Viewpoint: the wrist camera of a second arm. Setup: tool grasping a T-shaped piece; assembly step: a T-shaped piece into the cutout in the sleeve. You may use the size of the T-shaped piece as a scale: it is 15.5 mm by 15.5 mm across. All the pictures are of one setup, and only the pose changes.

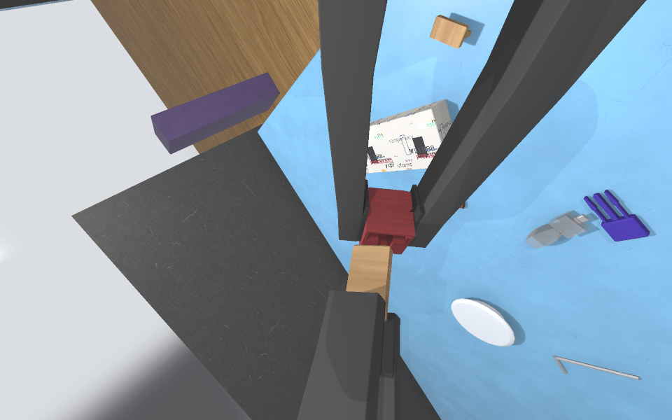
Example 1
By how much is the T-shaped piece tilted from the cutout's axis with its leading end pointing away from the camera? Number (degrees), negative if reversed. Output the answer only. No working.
-5
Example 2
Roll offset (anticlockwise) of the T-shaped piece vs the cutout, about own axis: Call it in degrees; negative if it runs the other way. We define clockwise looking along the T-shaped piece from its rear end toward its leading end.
+27
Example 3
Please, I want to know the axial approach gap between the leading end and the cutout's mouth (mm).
3.8 mm

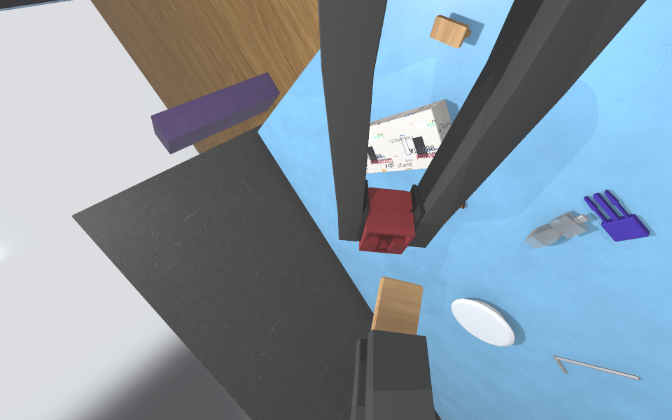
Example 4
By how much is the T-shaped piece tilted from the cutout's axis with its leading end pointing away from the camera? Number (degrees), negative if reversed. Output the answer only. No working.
-16
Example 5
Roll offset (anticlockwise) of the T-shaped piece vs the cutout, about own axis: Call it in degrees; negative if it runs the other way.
-2
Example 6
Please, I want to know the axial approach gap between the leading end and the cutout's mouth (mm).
15.7 mm

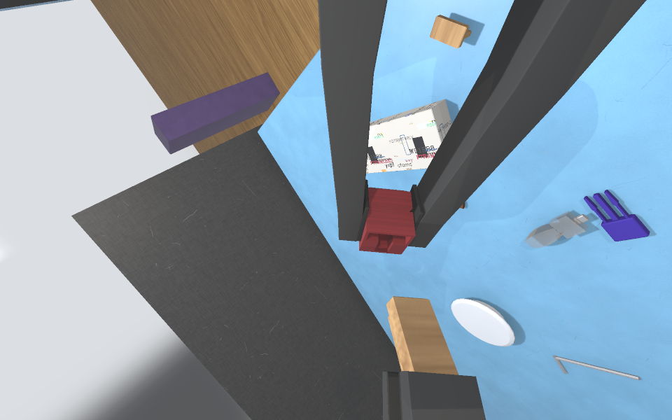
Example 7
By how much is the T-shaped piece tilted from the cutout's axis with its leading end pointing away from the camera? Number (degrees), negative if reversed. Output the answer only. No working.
+13
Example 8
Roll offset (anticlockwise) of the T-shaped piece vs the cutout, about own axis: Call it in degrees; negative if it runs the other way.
-14
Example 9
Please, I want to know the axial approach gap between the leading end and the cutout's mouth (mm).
26.0 mm

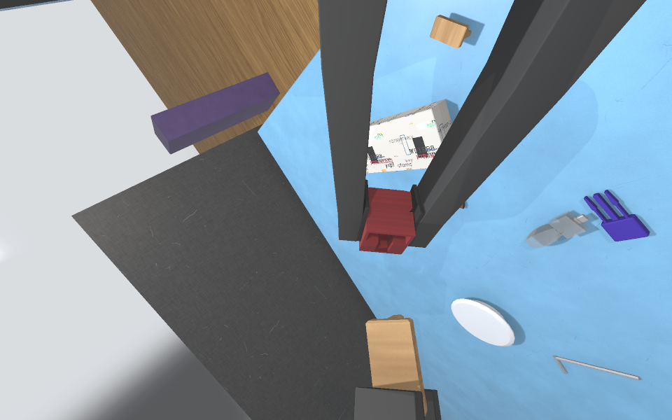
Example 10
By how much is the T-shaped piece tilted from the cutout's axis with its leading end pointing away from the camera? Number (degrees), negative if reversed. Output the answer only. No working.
-17
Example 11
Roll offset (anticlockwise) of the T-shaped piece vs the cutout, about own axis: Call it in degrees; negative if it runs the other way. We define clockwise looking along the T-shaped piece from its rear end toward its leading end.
+32
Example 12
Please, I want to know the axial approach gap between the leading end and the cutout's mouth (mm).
30.9 mm

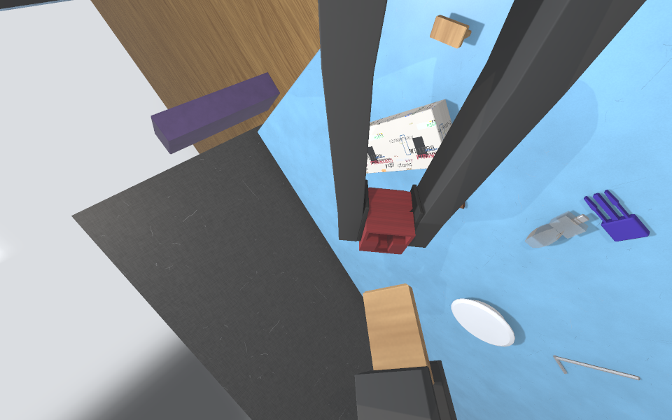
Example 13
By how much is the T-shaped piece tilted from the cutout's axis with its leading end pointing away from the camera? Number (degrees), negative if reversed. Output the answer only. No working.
-5
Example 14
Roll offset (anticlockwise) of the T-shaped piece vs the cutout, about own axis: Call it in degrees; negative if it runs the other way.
+32
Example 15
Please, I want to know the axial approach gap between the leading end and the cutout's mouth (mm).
23.8 mm
